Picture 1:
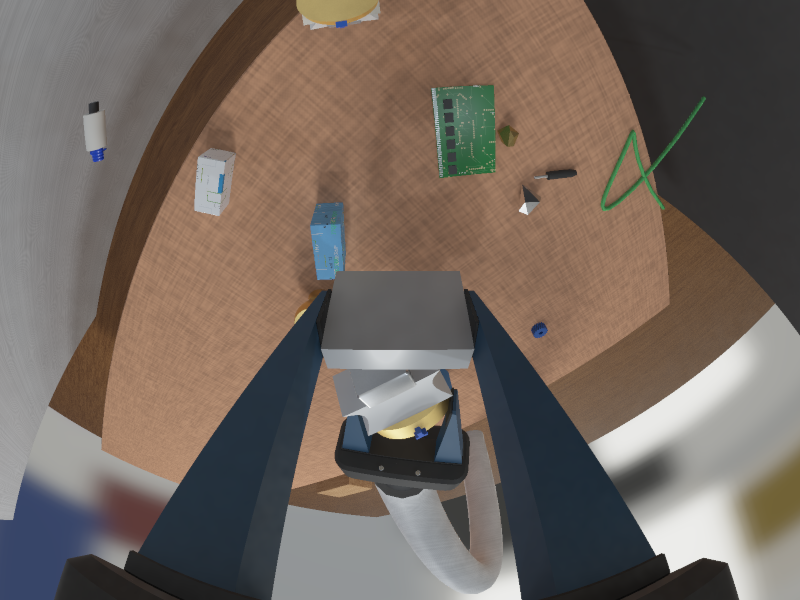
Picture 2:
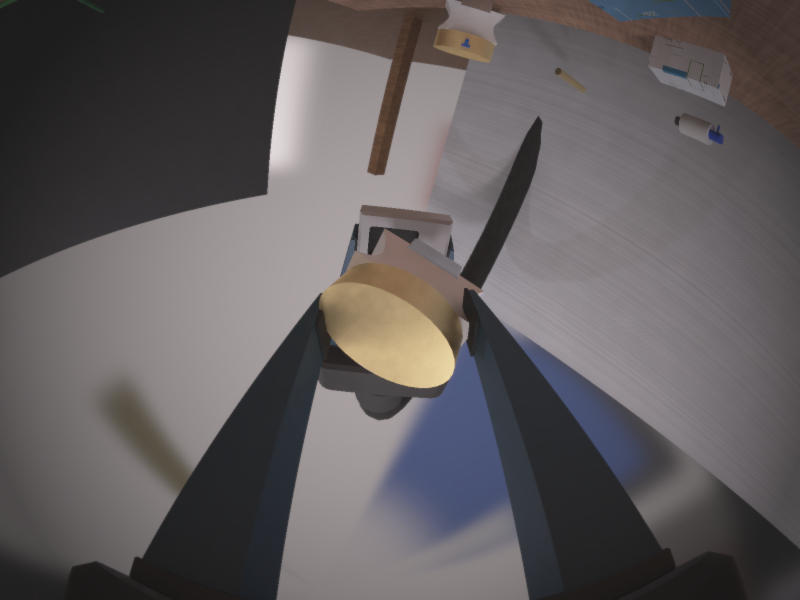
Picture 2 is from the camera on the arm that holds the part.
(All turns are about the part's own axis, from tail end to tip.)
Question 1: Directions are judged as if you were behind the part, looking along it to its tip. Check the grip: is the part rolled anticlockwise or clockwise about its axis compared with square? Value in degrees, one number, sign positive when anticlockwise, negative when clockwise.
-28
